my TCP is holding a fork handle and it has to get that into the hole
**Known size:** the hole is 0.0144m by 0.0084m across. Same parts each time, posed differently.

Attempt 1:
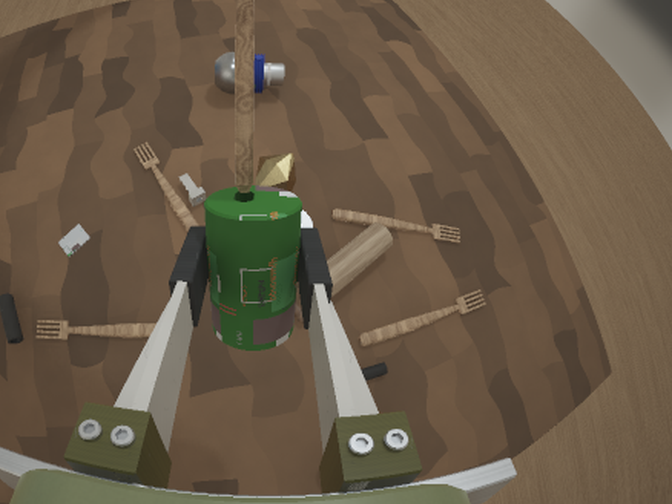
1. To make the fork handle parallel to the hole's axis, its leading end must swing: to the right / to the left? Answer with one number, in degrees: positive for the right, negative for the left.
0
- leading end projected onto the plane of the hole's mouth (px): (244, 196)

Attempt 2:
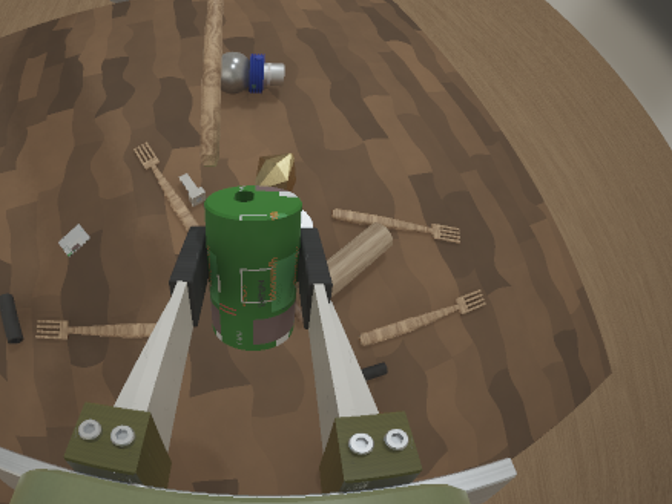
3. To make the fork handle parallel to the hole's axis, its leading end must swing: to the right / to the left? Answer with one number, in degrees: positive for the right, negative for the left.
1
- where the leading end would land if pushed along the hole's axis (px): (210, 195)

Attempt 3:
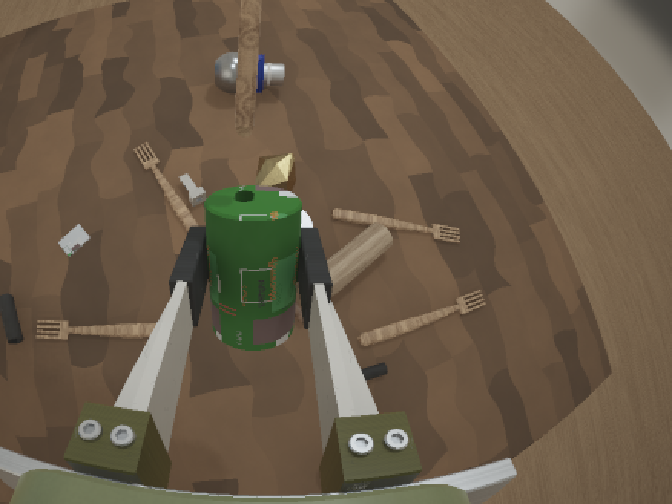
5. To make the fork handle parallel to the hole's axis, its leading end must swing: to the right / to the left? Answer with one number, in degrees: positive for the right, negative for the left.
2
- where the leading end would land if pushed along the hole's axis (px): (244, 201)

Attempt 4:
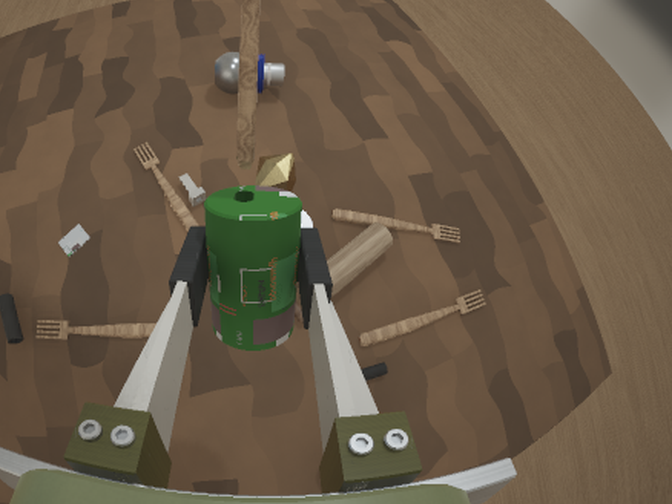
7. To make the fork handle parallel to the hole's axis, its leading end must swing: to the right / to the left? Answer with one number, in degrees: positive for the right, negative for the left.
1
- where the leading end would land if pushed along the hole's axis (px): (245, 194)

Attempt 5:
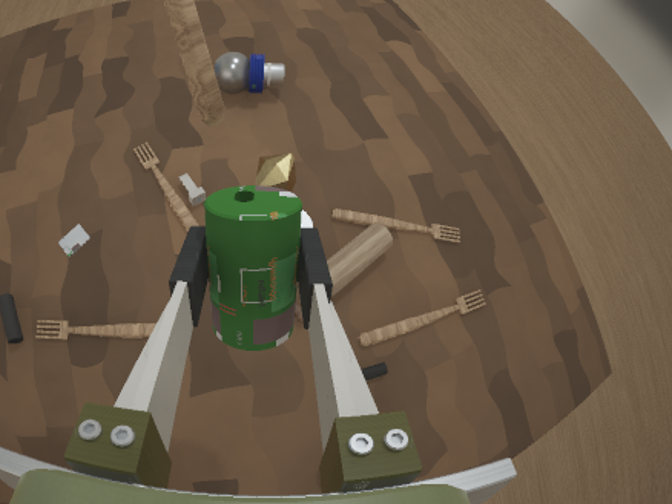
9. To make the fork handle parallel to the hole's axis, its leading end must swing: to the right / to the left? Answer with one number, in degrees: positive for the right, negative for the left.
-15
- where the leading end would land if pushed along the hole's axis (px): (217, 190)

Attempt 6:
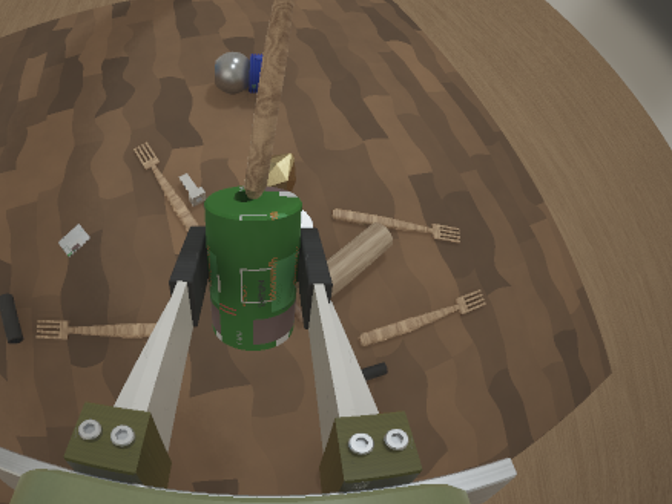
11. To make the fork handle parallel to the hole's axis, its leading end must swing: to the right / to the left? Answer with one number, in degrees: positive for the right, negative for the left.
8
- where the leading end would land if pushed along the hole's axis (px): (254, 200)

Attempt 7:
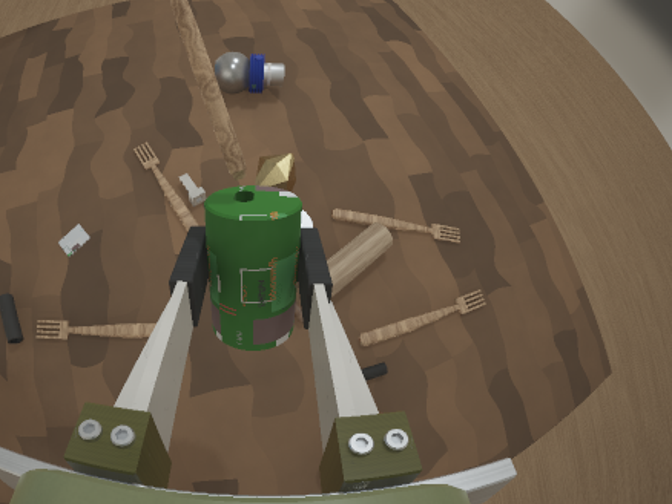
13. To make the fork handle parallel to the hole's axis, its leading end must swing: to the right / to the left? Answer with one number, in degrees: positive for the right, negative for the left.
-19
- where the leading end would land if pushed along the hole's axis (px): (240, 199)

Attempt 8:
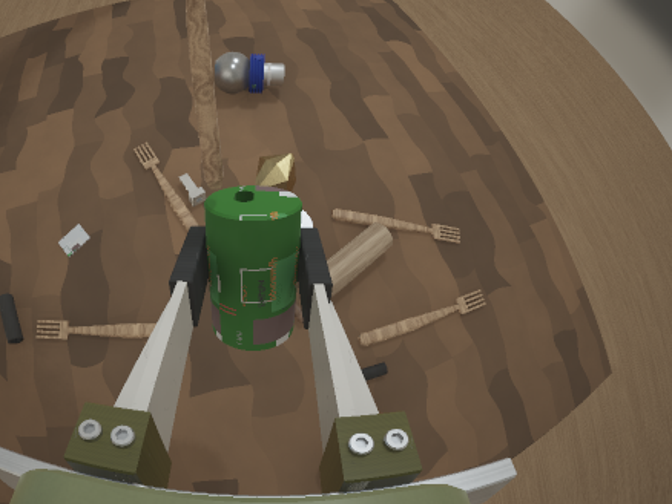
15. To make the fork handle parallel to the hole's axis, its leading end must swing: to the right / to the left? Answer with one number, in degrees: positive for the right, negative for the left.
-5
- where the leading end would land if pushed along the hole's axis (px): (216, 204)
